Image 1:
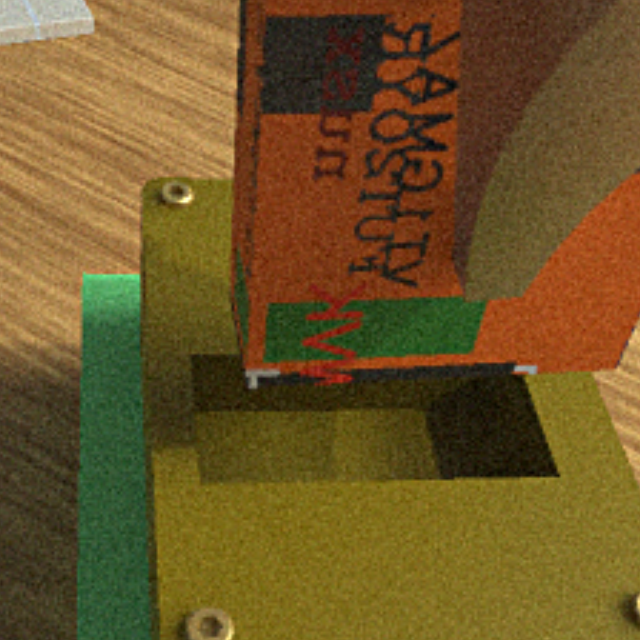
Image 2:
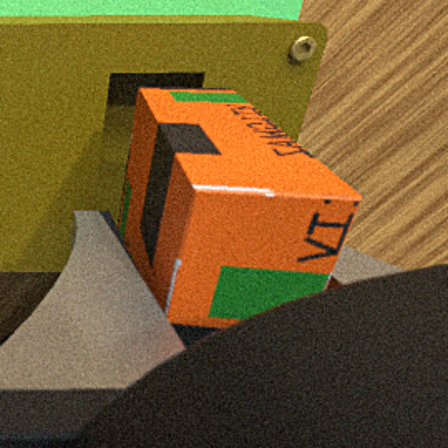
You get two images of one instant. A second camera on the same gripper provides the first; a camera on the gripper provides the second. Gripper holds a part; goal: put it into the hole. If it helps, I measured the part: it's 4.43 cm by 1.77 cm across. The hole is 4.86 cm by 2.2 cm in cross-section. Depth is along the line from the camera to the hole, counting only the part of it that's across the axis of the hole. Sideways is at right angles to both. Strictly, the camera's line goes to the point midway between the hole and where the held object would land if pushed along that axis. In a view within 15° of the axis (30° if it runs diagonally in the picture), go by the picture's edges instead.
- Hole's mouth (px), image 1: (370, 413)
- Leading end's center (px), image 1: (415, 332)
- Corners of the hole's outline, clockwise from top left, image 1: (190, 353), (515, 353), (560, 476), (200, 484)
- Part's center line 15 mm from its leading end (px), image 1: (439, 226)
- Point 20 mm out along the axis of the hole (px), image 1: (407, 312)
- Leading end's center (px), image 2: (164, 186)
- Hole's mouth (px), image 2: (141, 171)
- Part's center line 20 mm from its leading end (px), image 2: (182, 228)
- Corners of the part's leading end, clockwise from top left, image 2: (138, 86), (230, 88), (186, 272), (110, 266)
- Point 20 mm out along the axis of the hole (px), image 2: (168, 201)
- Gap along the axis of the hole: 16.4 mm
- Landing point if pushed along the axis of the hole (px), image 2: (142, 163)
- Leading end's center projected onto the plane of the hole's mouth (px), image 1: (383, 413)

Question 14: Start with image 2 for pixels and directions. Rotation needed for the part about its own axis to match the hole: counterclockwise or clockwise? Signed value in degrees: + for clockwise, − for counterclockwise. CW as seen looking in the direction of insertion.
0.5

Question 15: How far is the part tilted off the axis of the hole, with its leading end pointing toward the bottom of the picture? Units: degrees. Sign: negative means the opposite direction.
-2.9

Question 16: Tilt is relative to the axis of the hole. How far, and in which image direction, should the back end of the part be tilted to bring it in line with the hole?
8.9° to the right

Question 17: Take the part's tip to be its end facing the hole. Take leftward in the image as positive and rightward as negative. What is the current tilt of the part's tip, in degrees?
-8.9°

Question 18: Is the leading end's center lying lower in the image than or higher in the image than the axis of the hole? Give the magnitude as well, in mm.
Higher, 2.0 mm

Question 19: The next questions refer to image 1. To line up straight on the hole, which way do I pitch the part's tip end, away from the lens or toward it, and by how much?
Away from the lens, 6.8°

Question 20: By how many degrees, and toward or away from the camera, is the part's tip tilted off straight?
6.8 degrees, toward the camera.
